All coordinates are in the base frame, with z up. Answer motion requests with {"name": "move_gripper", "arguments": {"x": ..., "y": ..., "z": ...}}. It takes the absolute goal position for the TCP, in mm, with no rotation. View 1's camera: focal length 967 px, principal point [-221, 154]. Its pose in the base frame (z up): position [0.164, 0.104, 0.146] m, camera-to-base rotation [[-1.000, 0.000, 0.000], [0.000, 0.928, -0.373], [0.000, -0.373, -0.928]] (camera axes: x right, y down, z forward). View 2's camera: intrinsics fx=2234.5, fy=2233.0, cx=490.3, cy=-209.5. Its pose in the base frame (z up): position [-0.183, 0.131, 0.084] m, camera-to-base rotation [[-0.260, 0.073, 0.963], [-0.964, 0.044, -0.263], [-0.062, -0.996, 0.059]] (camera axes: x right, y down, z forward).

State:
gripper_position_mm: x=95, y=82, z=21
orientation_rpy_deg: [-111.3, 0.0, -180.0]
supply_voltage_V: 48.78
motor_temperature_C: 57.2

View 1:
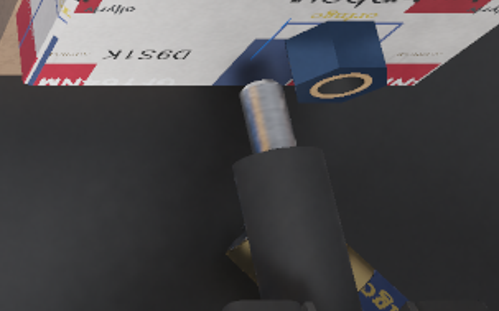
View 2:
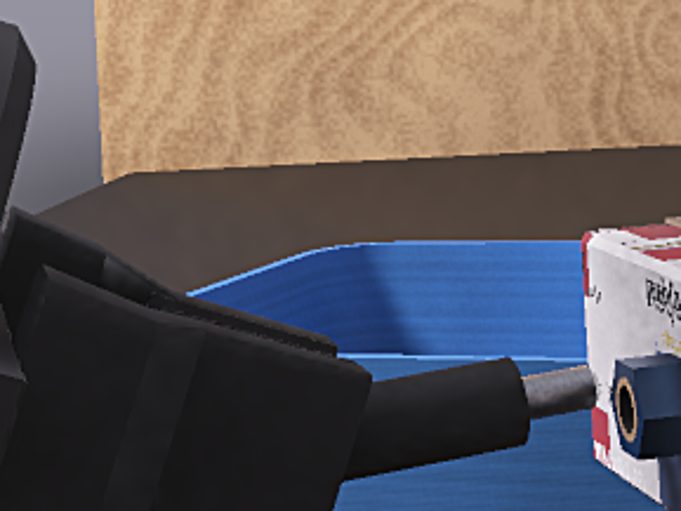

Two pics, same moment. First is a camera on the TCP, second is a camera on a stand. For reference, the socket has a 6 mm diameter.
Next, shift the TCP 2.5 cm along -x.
{"name": "move_gripper", "arguments": {"x": 70, "y": 82, "z": 21}}
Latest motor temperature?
57.2 C
